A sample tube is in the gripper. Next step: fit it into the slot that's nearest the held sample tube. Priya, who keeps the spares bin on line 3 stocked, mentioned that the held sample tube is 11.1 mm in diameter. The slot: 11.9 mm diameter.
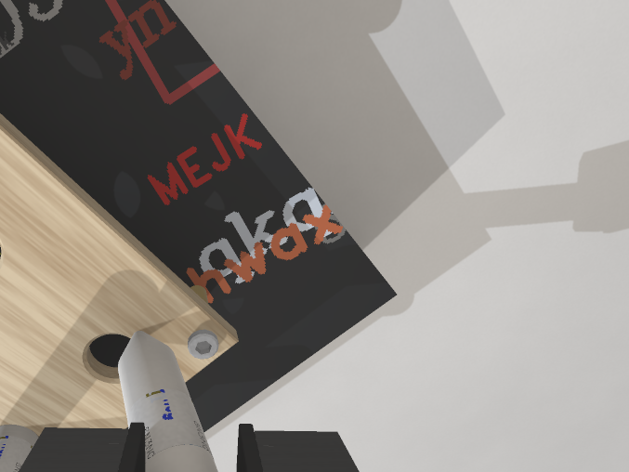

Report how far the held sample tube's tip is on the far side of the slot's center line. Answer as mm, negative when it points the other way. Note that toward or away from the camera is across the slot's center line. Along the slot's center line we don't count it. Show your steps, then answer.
Tip at (139, 336), slot at (114, 359)
Gap along the axis ≈ 0.4 mm
Pushed straight in, it lands at (139, 335)
Its miss has a component of 26.6 px toward the camera
Scale that way ≈ 3.87 px/mm
Offset = 26.6 / 3.87 = 6.9 mm
So: -6.9
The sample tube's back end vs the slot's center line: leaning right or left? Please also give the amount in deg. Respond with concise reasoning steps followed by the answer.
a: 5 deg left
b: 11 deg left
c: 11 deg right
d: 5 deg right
Tip at (139, 336)
30 mm back along its center line: (168, 442)
If it were straight, that would be at (130, 445)
The difference has a component of 38.1 px right
At about 6.54 px/mm, that's 38.1 / 6.54 = 5.8 mm
Its back end leans asin(5.8 / 30) = 11° that way, so its tip points left
So: c
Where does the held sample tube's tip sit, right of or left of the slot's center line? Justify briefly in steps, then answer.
Tip at (139, 336), slot at (114, 359)
Gap along the axis ≈ 0.4 mm
Pushed straight in, it lands at (139, 335)
Its miss has a component of 21.9 px right
Scale that way ≈ 4.79 px/mm
Offset = 21.9 / 4.79 = 4.6 mm
So: right
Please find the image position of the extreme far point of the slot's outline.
(112, 380)
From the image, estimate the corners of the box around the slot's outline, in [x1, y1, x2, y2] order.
[86, 336, 142, 380]
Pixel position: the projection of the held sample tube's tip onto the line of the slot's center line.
(114, 360)
